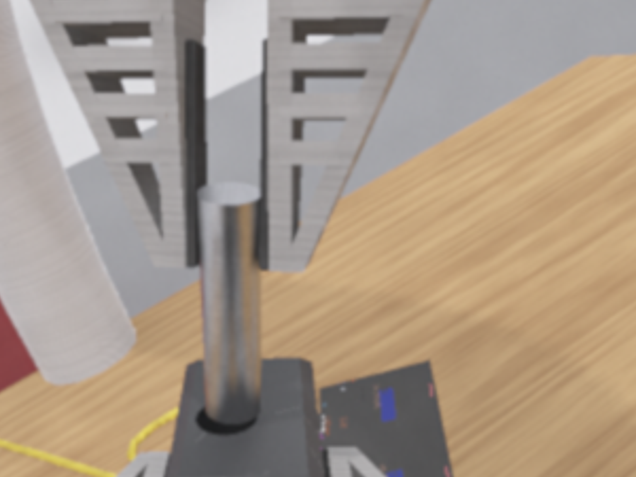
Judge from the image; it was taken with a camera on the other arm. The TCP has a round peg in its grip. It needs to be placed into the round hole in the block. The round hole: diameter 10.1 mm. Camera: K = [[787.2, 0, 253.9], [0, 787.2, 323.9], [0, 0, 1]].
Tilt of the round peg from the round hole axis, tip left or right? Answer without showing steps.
left
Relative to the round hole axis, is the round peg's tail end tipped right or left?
right
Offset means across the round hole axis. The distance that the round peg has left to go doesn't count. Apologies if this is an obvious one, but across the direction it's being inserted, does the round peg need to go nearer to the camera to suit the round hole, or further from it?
nearer
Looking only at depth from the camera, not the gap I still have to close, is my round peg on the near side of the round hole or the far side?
It's on the far side.
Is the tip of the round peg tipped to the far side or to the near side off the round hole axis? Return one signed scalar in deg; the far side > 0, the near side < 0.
3
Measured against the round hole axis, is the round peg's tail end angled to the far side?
no
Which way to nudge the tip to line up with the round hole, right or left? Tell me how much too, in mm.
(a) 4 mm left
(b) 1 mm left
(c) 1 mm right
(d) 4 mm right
b
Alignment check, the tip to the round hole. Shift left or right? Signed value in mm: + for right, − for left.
-1
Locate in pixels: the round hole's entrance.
(226,417)
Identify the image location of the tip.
(233,407)
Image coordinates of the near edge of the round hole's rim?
(227,435)
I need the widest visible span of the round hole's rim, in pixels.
62 px
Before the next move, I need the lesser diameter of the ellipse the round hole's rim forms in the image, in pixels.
35 px
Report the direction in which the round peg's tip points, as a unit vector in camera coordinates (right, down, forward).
[0.00, 0.87, 0.49]
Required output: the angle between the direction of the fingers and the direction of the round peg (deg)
17°
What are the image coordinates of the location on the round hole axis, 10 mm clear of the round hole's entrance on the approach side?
(223,363)
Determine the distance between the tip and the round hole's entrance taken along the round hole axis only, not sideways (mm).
1 mm
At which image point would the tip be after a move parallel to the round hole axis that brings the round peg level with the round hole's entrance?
(233,413)
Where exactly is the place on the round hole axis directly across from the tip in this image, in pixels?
(226,411)
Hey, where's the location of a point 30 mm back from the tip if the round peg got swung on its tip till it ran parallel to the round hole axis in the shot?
(223,233)
